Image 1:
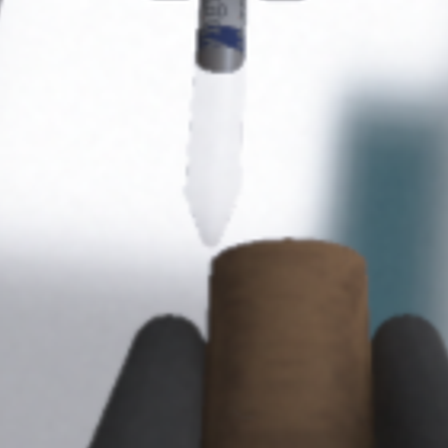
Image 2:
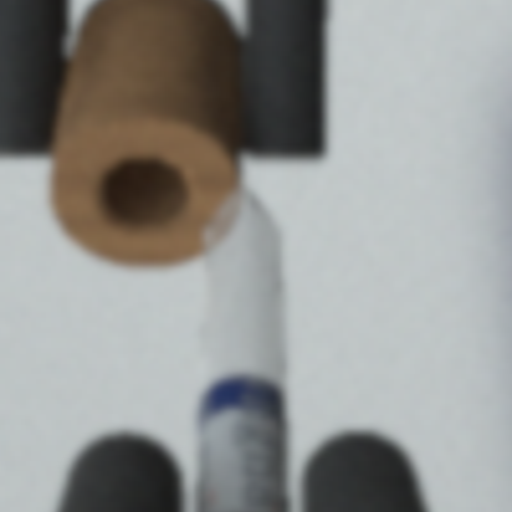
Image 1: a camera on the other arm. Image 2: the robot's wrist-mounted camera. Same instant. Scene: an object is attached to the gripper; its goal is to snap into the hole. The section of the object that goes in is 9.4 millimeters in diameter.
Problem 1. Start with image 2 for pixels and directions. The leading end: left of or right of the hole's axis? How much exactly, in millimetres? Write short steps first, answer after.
Leading end at (242, 193), hole at (145, 195)
Gap along the axis ≈ 2.3 mm
Pushed straight in, it lands at (242, 182)
Its miss has a component of 96.6 px right
Scale that way ≈ 7.8 px/mm
Offset = 96.6 / 7.8 = 12.4 mm
So: right, 12.4 mm
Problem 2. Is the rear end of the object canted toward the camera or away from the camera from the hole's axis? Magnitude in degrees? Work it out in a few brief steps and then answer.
Leading end at (242, 193)
30 mm back along its center line: (242, 373)
If it were straight, that would be at (243, 367)
The difference has a component of 6.4 px away from the camera
At about 6.85 px/mm, that's 6.4 / 6.85 = 0.9 mm
Its rear end leans asin(0.9 / 30) = 2° that way, so its leading end points toward the camera
So: away, 2°
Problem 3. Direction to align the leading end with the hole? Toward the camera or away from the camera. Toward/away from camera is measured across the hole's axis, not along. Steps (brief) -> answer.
Image 2: leading end at (242, 193), hole at (145, 195)
Image 1: leading end at (210, 244), hole at (288, 264)
Let g be the gap along the axis, d the offset away from image 2's camera, and s the offset to the right in image 2
s ≈ 12.4 mm
In image 2 it looks -1.2 mm out along the axis: 0.62 g + 0.78 d - 0.04 s = -1.2
In image 1 it looks 3.0 mm out along the axis: 0.95 g - 0.31 d - 0.01 s = 3.0
Solving: g = 2.4 mm, d = -2.8 mm
So: away
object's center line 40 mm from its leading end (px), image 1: (221, 35)
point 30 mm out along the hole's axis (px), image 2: (130, 367)
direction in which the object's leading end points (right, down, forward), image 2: [-0.01, -0.48, 0.88]
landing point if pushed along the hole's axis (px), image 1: (209, 259)
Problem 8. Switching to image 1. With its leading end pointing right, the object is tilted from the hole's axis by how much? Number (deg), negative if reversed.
0
